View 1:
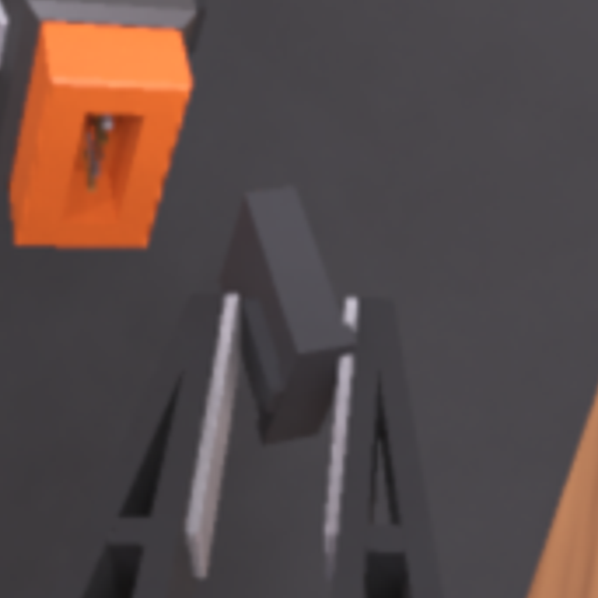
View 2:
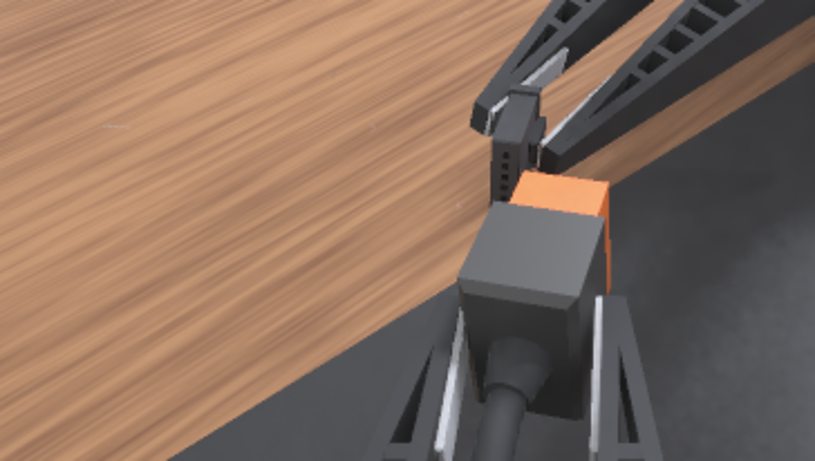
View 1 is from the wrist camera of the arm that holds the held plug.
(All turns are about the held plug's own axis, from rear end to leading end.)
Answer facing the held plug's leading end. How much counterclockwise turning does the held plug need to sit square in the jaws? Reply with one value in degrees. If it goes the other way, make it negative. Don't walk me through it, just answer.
-15.9

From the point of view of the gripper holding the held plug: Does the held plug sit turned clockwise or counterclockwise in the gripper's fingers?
clockwise
